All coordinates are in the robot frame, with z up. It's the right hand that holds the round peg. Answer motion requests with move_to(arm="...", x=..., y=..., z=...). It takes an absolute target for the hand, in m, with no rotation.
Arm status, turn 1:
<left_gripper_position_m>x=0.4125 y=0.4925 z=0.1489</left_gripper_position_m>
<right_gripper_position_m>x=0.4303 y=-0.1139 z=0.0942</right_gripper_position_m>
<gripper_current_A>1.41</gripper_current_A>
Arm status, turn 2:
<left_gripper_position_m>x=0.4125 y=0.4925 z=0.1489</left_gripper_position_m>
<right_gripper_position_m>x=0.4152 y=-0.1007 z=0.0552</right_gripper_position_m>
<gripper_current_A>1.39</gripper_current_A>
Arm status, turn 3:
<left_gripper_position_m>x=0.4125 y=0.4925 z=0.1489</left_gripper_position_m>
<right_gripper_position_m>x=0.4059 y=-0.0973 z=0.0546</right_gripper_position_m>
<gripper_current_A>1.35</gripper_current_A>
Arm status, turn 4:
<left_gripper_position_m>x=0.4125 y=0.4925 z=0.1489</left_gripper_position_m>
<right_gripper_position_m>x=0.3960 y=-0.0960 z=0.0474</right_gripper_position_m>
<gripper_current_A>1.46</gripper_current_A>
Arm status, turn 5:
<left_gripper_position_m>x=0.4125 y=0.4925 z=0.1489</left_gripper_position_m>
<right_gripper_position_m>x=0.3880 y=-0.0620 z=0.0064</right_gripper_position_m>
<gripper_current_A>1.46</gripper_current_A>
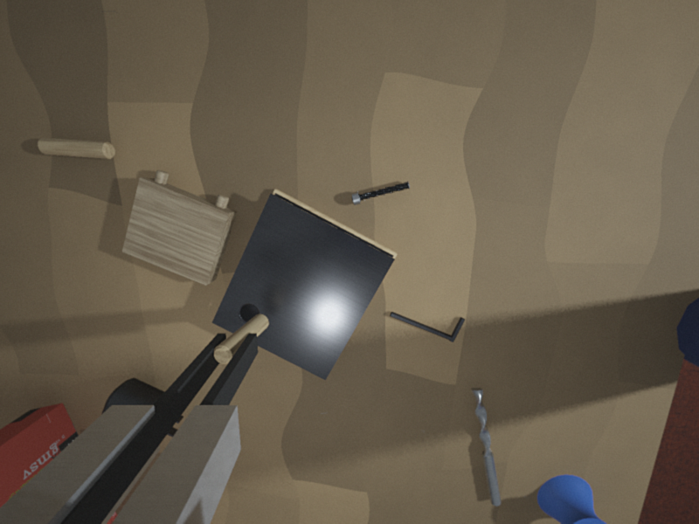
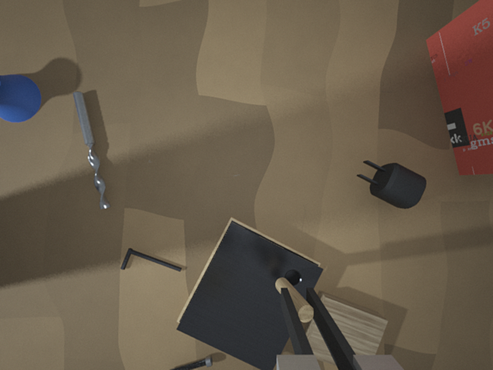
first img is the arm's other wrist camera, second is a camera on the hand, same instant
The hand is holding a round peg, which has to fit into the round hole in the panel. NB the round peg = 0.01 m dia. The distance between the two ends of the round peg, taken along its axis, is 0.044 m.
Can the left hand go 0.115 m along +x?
move_to(arm="left", x=0.5275, y=0.4925, z=0.1489)
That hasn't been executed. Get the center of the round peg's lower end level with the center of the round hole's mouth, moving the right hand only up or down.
move_to(arm="right", x=0.3880, y=-0.0620, z=-0.0038)
